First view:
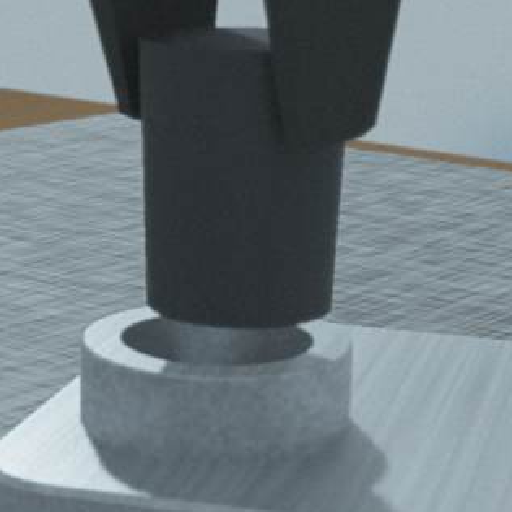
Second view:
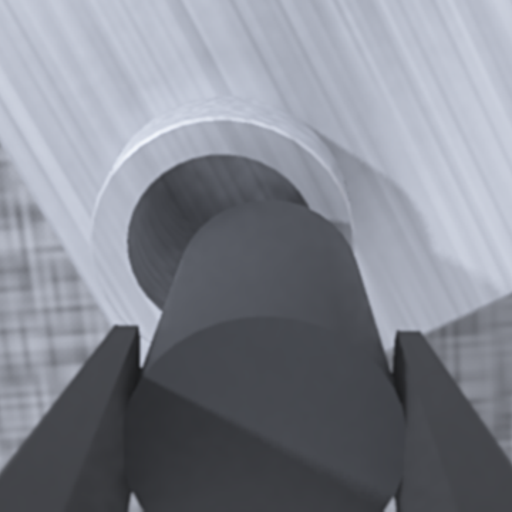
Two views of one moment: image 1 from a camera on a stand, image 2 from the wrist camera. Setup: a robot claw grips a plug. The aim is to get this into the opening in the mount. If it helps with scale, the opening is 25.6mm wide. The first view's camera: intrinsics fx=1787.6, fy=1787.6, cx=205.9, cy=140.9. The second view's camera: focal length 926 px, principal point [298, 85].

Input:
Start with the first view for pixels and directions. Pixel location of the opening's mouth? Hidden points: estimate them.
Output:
[216, 337]

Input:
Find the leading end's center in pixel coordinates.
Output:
[238, 303]

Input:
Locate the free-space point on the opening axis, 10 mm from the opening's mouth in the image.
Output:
[218, 263]

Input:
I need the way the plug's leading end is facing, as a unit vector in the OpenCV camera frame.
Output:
[-0.02, 0.99, 0.17]

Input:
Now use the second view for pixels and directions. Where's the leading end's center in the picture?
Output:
[269, 286]

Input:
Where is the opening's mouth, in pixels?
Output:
[222, 245]

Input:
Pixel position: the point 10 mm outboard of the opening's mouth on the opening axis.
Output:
[217, 277]

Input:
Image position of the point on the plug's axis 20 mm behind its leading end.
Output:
[266, 368]

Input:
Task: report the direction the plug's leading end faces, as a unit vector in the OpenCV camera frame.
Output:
[-0.02, -0.23, 0.97]

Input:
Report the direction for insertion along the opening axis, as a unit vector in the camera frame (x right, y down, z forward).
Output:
[-0.02, -0.23, 0.97]

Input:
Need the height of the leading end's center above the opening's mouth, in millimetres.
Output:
6.3

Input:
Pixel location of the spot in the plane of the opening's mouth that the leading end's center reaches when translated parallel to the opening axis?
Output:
[269, 265]

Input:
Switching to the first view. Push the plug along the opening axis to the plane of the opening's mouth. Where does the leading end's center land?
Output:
[237, 352]

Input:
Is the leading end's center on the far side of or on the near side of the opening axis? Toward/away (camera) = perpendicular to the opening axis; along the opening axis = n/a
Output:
near side

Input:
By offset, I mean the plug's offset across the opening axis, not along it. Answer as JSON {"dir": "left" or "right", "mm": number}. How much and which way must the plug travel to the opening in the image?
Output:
{"dir": "left", "mm": 2.7}

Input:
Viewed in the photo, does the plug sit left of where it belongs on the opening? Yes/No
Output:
No
